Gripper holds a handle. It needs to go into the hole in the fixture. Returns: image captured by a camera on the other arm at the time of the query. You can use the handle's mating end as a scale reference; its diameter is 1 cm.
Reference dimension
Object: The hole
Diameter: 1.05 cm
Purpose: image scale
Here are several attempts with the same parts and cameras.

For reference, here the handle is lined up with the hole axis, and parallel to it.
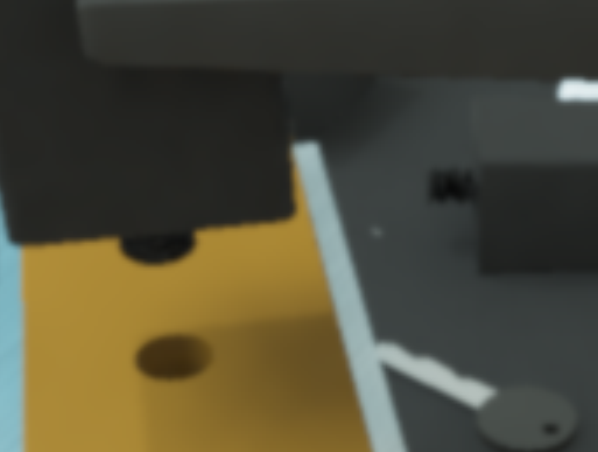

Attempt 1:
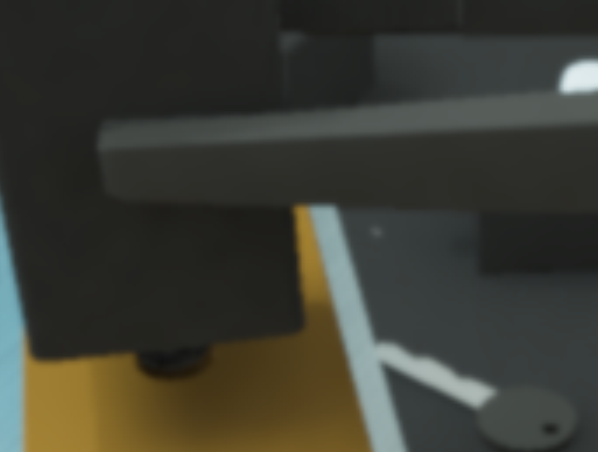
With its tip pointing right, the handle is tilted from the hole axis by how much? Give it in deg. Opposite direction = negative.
0
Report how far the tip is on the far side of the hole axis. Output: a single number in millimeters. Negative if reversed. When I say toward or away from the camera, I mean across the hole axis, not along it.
-1.9
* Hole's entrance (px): (174, 356)
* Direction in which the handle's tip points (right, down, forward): [-0.03, 0.75, 0.66]

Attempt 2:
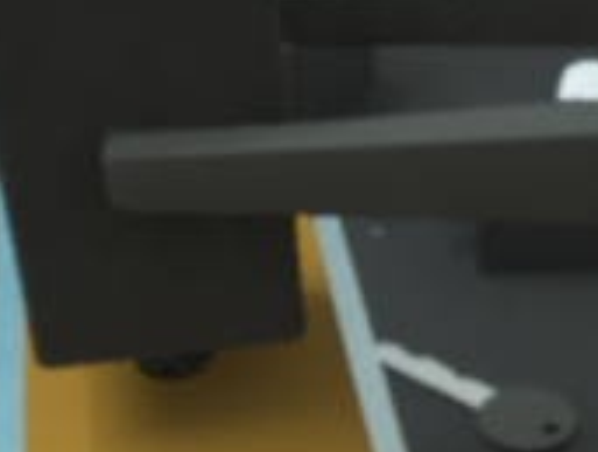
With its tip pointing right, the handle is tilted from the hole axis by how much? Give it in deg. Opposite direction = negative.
0
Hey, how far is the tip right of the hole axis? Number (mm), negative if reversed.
0.2
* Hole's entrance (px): (174, 356)
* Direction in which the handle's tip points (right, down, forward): [-0.03, 0.75, 0.66]

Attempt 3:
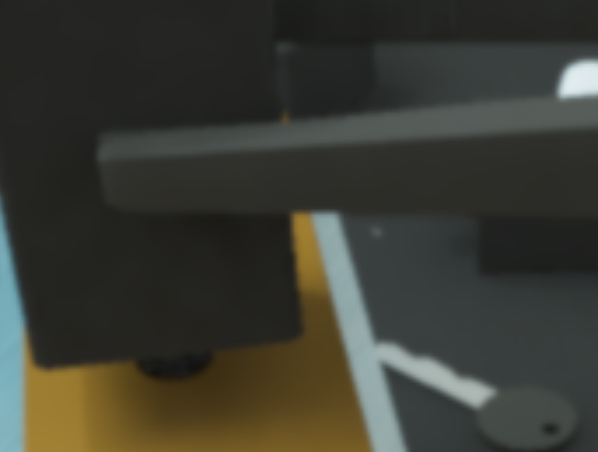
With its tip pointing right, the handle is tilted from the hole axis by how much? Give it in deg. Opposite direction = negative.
0
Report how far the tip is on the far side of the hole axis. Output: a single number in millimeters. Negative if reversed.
0.0
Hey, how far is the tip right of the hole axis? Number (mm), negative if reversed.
-0.2
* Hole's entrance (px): (174, 356)
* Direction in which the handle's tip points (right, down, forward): [-0.02, 0.75, 0.66]

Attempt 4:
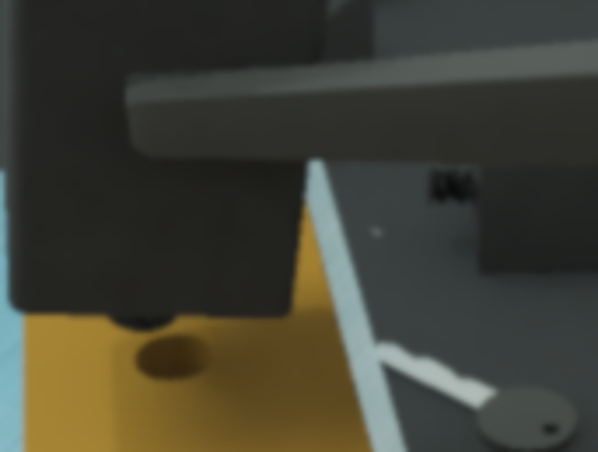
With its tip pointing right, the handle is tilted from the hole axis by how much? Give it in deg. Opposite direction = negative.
-10
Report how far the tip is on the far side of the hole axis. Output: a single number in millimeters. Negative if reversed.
-1.3
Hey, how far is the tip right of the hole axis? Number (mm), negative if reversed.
-3.5
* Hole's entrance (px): (174, 356)
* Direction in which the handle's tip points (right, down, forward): [-0.21, 0.72, 0.67]

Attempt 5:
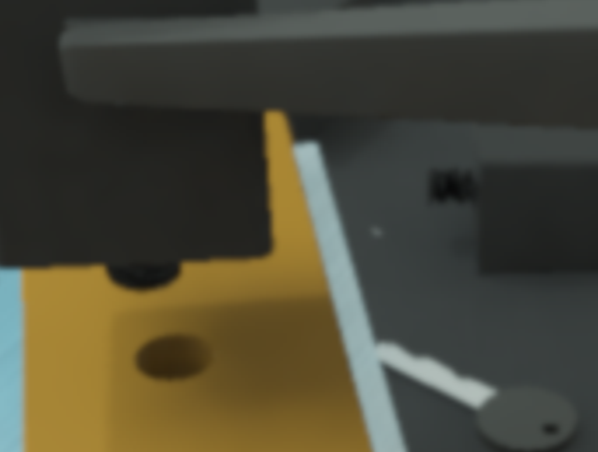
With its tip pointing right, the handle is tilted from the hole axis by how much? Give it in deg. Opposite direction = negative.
-2
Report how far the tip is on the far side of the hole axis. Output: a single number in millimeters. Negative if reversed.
3.1
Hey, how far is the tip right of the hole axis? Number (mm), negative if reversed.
-2.2
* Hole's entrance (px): (174, 356)
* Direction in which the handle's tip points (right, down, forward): [-0.06, 0.75, 0.66]

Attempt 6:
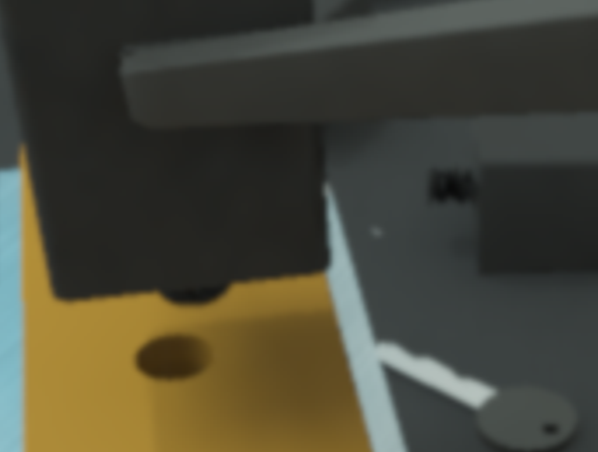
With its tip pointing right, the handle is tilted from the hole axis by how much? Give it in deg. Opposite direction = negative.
0
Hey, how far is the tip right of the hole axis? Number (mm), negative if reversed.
3.7
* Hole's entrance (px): (174, 356)
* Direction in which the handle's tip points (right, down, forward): [-0.04, 0.71, 0.70]

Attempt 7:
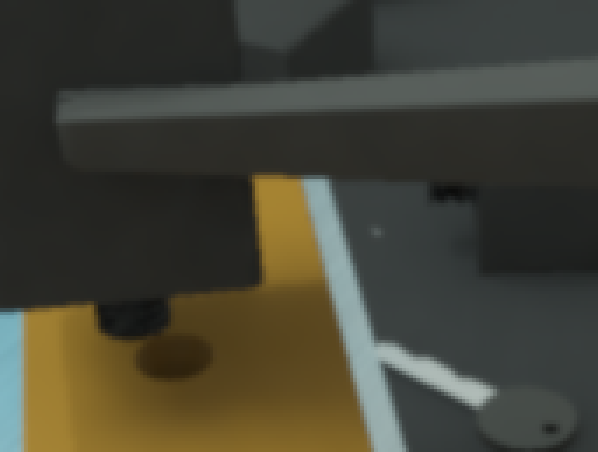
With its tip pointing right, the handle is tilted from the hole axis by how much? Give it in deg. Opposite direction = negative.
-1
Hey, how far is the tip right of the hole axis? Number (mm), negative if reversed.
-4.4
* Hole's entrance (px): (174, 356)
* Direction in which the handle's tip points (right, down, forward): [-0.01, 0.82, 0.57]
